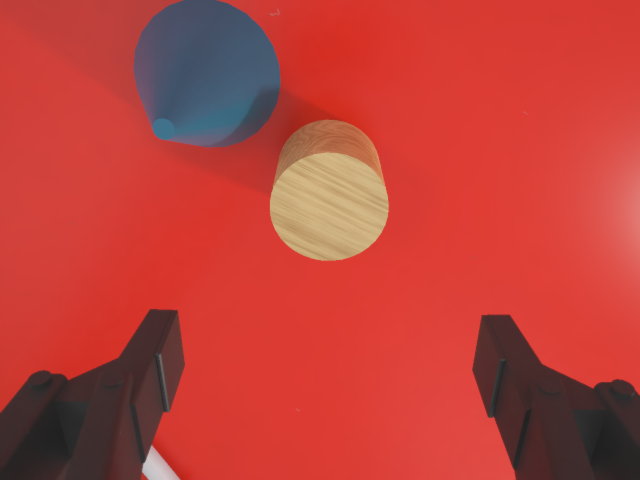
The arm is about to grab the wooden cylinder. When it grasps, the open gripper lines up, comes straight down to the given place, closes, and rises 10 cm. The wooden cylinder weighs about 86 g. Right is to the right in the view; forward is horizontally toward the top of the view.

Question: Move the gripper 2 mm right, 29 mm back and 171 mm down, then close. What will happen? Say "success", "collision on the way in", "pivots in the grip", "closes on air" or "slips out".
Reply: success

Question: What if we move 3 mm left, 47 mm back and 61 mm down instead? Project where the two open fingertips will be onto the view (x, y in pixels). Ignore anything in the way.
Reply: (222, 337) and (417, 340)

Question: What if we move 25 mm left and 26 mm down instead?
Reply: (120, 284) and (374, 287)

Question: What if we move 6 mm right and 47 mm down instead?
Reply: (230, 250) and (461, 253)

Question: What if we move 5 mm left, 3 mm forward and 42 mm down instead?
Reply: (194, 249) and (432, 252)

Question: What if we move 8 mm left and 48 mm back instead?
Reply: (173, 464) and (429, 468)

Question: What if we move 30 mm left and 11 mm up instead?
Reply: (49, 365) and (363, 370)
